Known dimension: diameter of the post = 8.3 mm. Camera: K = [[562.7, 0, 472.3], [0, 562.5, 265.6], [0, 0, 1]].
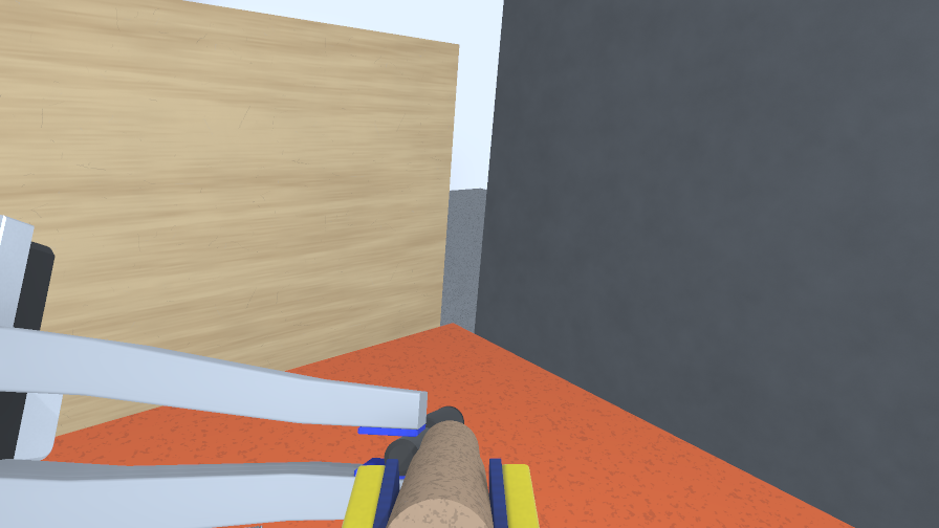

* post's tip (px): (400, 458)
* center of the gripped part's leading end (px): (449, 450)
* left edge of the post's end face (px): (388, 458)
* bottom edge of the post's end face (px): (400, 471)
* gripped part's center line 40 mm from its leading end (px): (443, 507)
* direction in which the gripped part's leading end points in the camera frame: [-0.02, 0.10, 0.99]
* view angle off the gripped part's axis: 12.5°
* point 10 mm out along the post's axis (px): (392, 464)
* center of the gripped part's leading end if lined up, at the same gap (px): (400, 458)
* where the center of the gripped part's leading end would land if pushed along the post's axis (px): (450, 449)

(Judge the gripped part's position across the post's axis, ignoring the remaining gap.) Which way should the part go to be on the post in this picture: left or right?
left

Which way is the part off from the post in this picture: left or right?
right

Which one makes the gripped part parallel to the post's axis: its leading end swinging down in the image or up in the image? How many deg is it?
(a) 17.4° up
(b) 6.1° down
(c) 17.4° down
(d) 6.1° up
b

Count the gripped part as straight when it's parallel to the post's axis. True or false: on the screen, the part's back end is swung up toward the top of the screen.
False

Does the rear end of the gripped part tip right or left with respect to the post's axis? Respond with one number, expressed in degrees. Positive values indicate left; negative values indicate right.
-3.6

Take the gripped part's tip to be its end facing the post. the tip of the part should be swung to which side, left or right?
right

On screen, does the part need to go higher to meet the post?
No

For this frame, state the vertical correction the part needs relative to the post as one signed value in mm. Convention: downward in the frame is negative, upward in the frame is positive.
-2 mm
